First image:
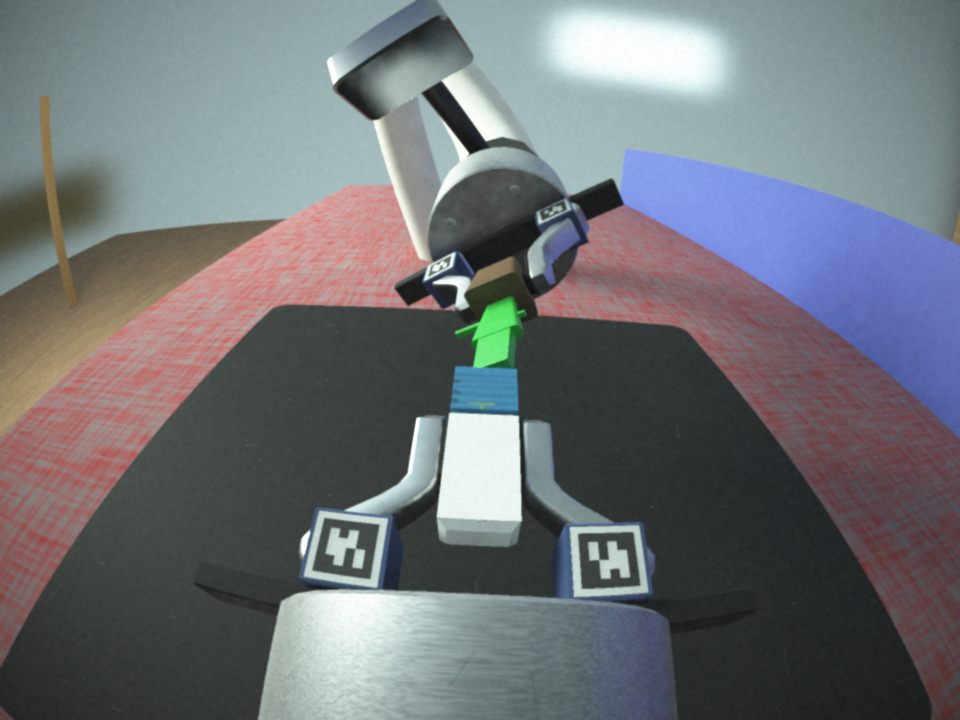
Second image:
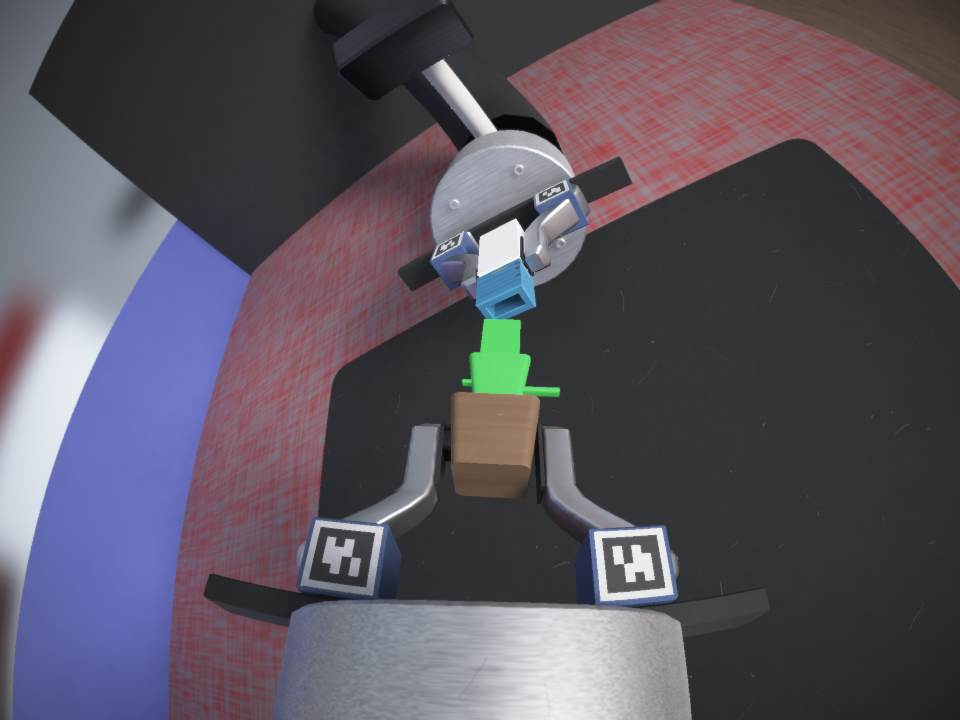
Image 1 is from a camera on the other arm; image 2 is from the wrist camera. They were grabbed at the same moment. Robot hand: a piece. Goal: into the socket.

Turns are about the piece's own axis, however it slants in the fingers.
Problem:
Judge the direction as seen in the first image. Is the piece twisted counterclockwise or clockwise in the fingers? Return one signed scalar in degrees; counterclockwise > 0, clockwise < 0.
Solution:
-2
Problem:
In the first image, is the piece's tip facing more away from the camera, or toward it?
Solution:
toward
